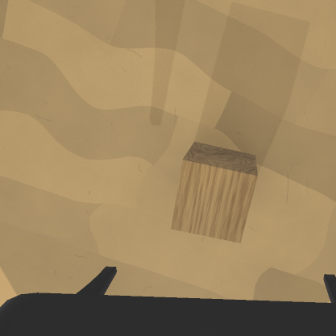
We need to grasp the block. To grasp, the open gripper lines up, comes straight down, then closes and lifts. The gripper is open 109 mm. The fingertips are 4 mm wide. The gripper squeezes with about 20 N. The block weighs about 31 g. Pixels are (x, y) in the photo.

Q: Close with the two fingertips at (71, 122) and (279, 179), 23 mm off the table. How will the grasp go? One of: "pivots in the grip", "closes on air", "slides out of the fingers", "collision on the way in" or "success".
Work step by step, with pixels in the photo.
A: Way in: clear.
The fingers overlap it by 15 mm from their tips.
They meet a corner or a slope.
That's too steep for friction to hold.
Answer: slides out of the fingers
